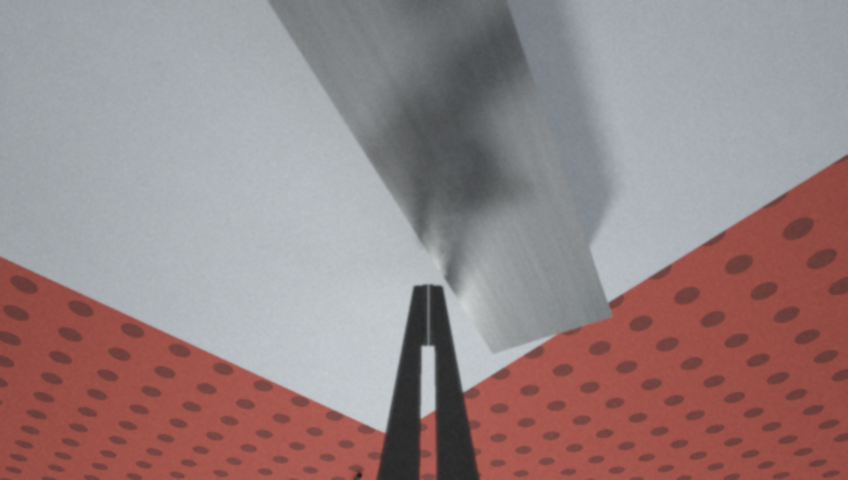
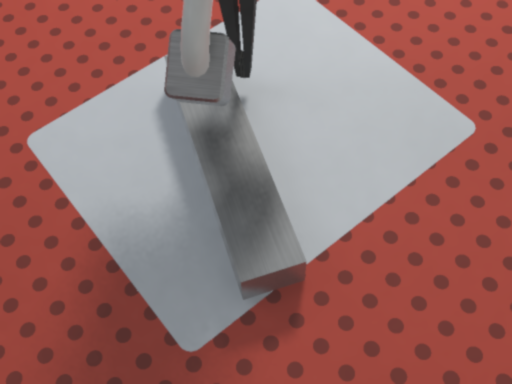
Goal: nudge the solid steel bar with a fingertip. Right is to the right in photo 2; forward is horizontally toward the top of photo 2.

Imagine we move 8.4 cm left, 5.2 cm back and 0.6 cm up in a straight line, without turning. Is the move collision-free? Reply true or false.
false
